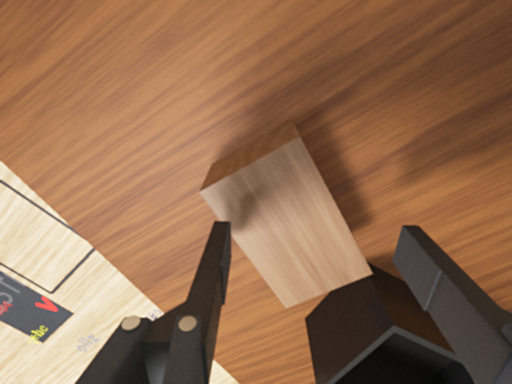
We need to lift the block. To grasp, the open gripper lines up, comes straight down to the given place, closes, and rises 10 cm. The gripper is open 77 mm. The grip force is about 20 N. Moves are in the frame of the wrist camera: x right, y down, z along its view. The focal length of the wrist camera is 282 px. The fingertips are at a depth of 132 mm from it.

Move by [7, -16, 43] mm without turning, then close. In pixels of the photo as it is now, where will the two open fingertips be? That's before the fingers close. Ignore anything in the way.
[248, 202] and [372, 205]

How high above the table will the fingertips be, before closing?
8 mm

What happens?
A finger hits the block on the way in.
